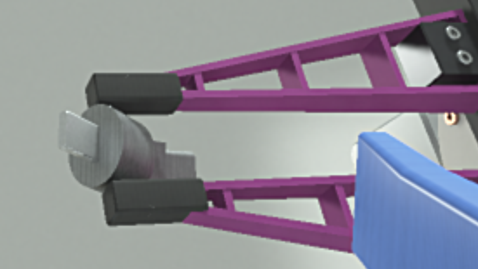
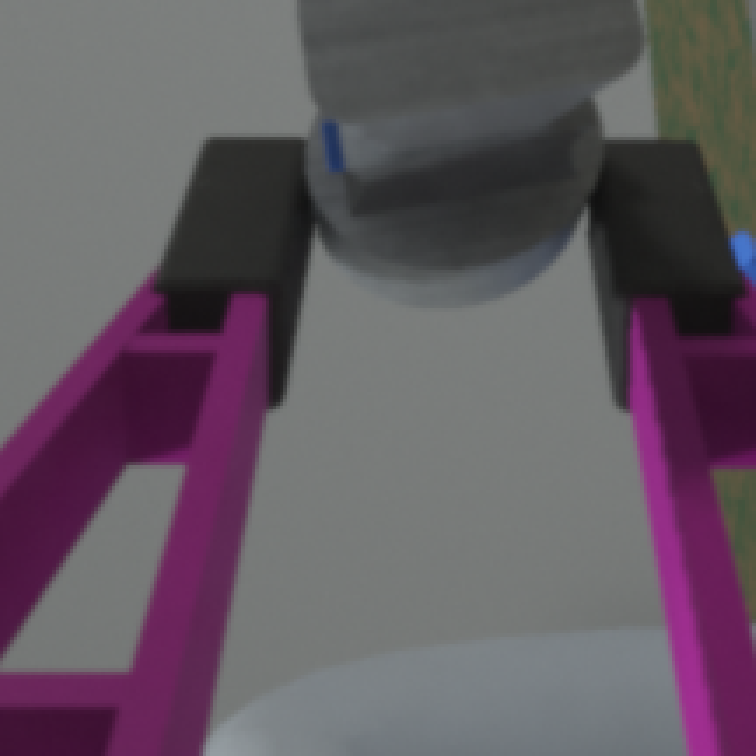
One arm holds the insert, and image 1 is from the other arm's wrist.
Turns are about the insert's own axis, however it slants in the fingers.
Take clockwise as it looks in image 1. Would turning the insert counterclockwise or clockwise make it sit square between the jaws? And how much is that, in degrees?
Counterclockwise, 11°
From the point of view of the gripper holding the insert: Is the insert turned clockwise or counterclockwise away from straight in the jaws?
Counterclockwise
